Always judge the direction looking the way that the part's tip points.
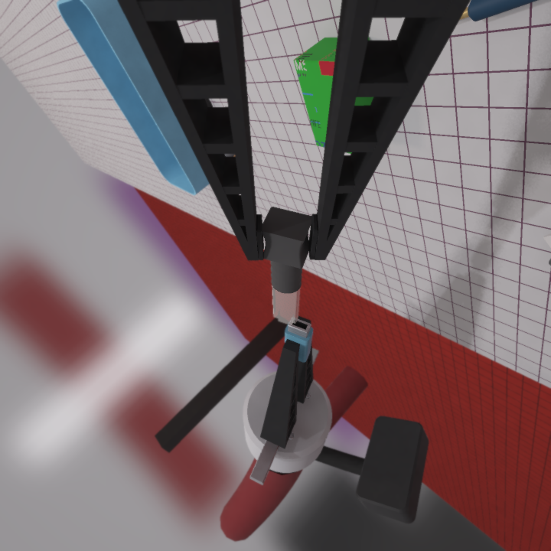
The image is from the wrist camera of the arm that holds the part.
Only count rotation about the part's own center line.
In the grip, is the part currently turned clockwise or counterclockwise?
Clockwise
